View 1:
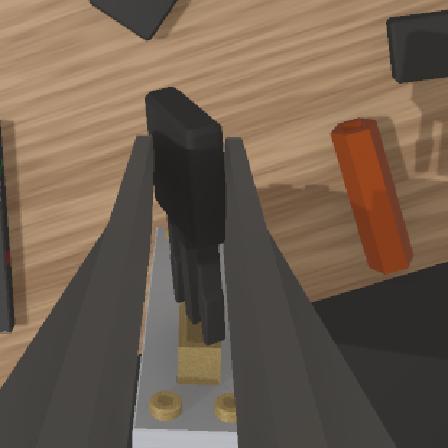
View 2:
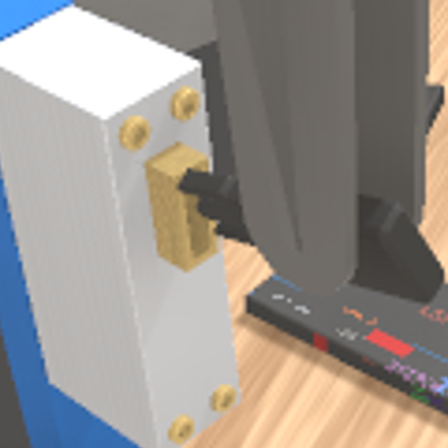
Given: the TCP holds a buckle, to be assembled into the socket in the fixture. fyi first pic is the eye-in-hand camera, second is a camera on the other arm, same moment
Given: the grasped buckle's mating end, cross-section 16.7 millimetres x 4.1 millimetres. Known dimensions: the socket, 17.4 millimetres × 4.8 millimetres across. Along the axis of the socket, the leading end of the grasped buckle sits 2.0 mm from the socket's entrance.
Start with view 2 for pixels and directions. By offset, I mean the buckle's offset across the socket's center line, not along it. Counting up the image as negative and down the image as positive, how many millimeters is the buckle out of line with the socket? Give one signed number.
-2.5 mm
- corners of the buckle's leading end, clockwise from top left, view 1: [174, 298], [192, 292], [226, 338], [206, 346]
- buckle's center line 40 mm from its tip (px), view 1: [183, 134]
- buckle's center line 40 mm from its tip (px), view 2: [389, 249]
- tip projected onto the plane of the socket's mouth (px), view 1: [199, 327]
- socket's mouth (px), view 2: [197, 215]

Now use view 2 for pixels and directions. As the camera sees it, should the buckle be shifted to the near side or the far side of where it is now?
the far side
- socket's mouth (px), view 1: [199, 317]

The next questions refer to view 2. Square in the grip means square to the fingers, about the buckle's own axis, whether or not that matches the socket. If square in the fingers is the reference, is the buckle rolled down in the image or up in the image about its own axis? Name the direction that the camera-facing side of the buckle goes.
down

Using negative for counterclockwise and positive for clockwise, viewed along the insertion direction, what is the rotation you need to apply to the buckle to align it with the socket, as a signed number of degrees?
+25°
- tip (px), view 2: [203, 202]
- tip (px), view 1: [199, 317]

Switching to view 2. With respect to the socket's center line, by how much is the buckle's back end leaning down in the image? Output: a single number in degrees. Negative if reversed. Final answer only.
-10

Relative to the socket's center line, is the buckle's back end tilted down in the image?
no
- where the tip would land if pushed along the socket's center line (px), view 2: [195, 198]
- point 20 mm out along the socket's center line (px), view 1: [201, 223]
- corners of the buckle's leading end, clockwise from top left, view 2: [188, 167], [229, 217], [217, 236], [175, 186]
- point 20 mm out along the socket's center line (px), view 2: [278, 259]

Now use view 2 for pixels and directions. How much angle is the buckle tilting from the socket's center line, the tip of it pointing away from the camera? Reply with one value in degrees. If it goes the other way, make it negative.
3

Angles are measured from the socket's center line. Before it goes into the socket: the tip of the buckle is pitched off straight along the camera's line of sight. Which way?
Away from the lens
